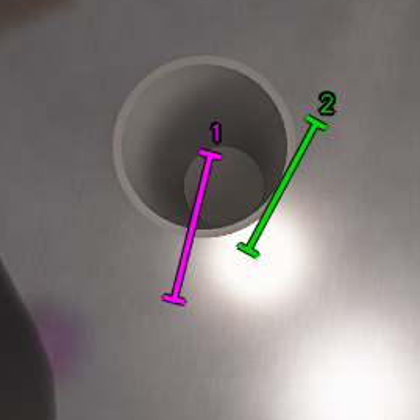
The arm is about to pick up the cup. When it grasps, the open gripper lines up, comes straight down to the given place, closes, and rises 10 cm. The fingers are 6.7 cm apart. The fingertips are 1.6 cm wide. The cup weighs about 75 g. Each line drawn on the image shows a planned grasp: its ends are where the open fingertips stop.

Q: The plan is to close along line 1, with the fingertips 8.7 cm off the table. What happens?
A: It's held firmly, and lifts cleanly.
